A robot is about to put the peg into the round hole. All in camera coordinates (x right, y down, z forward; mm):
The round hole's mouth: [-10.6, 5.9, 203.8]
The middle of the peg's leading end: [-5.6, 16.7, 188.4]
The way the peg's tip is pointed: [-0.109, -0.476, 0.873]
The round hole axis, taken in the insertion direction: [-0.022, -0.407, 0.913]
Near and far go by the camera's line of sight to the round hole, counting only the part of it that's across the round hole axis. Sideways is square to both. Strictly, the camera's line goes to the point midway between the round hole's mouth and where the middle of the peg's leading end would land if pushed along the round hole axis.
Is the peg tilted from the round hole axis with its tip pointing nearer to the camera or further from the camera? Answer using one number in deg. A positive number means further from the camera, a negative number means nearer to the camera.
-4
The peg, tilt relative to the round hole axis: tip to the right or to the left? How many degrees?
5° left
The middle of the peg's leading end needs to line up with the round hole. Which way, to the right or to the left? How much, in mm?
4.7 mm left
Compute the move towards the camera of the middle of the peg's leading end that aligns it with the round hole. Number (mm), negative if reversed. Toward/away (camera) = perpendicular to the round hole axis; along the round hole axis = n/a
+3.3
